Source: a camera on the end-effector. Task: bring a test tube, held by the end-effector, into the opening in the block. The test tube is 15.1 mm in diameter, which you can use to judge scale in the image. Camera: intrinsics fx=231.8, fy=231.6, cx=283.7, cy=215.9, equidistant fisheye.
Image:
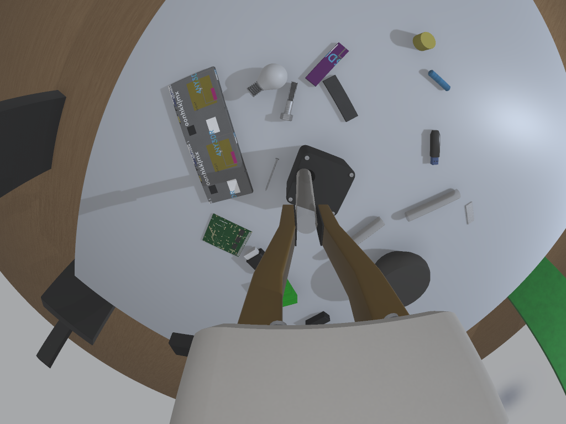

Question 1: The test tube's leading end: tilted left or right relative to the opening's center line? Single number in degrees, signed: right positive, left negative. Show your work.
Leading end at (303, 175)
50 mm back along its center line: (304, 195)
If it were straight, that would be at (307, 193)
The difference has a component of 2.7 px left
At about 1.17 px/mm, that's 2.7 / 1.17 = 2.3 mm
Its tail end leans asin(2.3 / 50) = 3° that way, so its leading end points right
Answer: +3

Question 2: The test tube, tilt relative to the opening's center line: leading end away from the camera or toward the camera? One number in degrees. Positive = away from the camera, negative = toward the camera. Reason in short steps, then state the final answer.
If it were straight, the test tube would be seen about 18° from end-on
It's seen about 20° from end-on
Its tail end leans 20 - 18 = 2° away from the camera, so its leading end points toward the camera
Answer: -2

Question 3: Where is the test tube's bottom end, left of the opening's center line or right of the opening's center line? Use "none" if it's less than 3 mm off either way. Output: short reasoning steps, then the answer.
Leading end at (303, 175), opening at (307, 176)
Gap along the axis ≈ 2.3 mm
Pushed straight in, it lands at (303, 174)
Its miss has a component of 3.6 px left
Scale that way ≈ 0.94 px/mm
Offset = 3.6 / 0.94 = 3.8 mm
Answer: left

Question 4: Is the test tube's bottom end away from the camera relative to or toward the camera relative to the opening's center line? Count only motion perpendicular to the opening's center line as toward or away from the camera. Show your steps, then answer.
Leading end at (303, 175), opening at (307, 176)
Gap along the axis ≈ 2.3 mm
Pushed straight in, it lands at (303, 174)
Its miss has a component of 3.0 px toward the camera
Scale that way ≈ 0.89 px/mm
Offset = 3.0 / 0.89 = 3.4 mm
Answer: toward

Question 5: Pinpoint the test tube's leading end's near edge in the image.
(302, 169)

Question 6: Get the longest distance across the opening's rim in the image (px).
15 px

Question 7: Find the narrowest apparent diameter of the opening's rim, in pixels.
14 px

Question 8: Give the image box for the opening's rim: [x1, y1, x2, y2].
[300, 169, 315, 183]

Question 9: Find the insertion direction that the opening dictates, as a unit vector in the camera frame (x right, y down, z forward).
[0.02, -0.47, 0.88]

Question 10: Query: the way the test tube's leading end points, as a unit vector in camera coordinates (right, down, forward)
[0.06, -0.50, 0.86]
